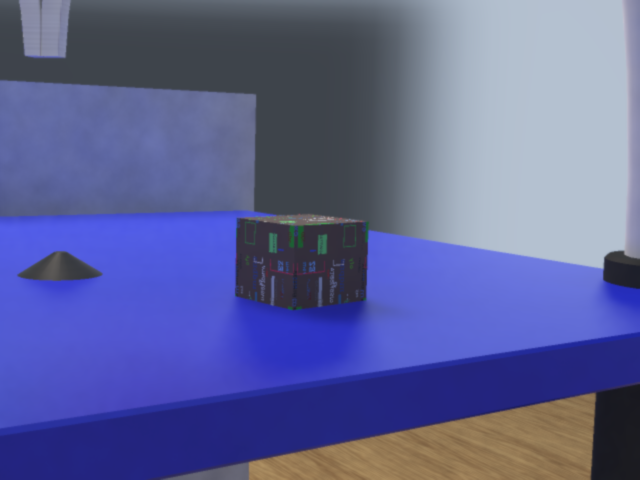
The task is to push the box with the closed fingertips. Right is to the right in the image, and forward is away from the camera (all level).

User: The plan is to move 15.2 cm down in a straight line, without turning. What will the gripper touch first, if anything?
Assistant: The table
